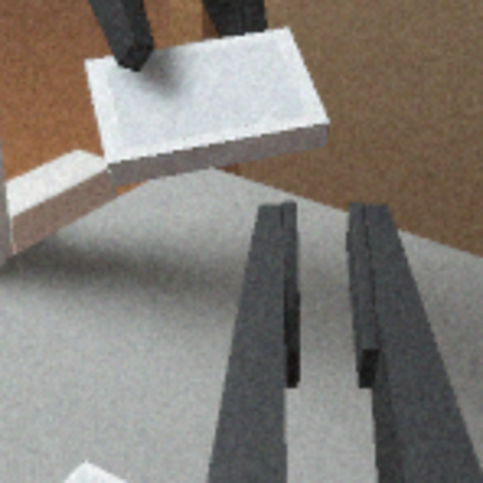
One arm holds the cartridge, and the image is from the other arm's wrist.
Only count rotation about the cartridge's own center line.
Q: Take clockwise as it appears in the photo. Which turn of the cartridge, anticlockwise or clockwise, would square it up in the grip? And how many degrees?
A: Clockwise, 30.7 degrees
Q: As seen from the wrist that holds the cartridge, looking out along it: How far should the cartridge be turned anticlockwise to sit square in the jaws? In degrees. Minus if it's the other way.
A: 30.7
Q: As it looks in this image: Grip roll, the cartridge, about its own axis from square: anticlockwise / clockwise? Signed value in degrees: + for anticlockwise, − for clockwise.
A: 30.7
